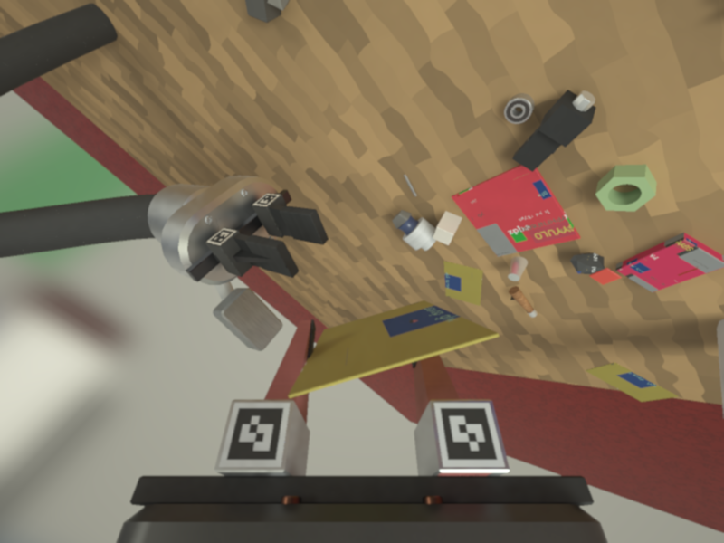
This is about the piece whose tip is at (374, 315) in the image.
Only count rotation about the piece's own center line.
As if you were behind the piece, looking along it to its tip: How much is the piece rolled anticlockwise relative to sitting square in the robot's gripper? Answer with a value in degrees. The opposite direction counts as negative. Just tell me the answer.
+16
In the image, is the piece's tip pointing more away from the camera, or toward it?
Away
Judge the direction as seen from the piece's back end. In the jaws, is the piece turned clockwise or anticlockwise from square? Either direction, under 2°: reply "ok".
Anticlockwise
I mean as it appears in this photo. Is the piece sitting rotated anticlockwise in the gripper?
Yes
